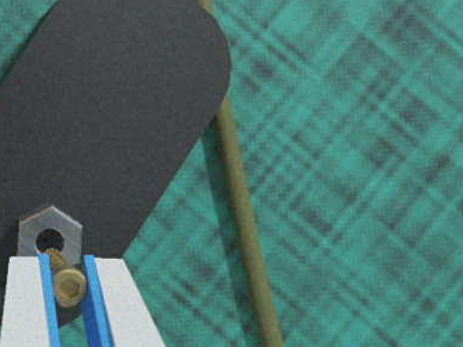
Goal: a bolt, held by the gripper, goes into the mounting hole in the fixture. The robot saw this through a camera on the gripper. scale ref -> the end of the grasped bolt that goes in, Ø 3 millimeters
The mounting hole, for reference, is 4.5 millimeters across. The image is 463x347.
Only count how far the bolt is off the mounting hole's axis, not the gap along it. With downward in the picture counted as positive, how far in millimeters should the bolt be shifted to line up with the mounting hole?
-0.9 mm
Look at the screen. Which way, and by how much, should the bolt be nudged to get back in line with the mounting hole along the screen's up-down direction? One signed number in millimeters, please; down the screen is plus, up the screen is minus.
-0.9 mm
